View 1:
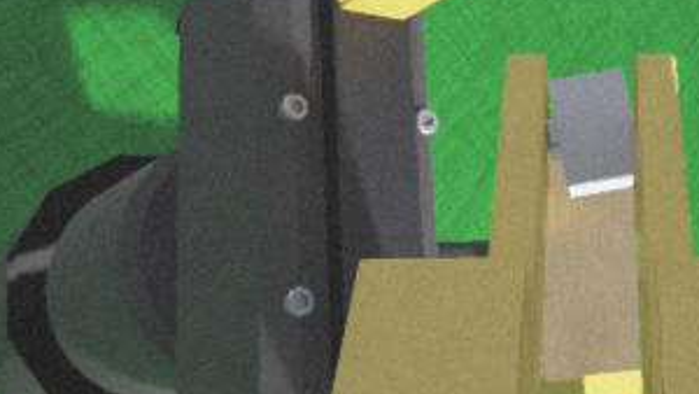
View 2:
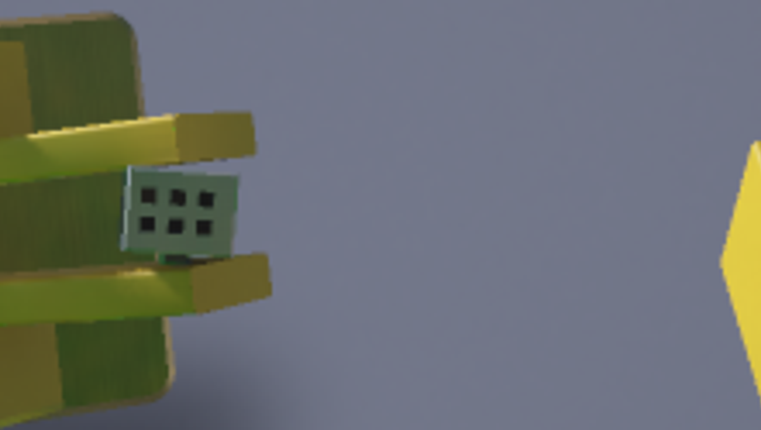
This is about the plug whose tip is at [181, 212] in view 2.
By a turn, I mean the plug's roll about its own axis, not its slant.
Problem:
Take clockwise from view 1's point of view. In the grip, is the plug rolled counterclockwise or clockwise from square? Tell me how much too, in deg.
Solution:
Counterclockwise, 10 deg
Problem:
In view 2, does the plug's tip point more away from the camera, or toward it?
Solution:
Toward
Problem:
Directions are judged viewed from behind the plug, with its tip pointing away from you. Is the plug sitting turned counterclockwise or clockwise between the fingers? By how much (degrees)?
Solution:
Counterclockwise, 10 deg
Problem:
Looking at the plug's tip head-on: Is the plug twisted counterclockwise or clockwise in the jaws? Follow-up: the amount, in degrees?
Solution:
Clockwise, 10 deg
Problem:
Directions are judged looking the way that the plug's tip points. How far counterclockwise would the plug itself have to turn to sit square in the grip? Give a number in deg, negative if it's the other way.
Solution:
-10
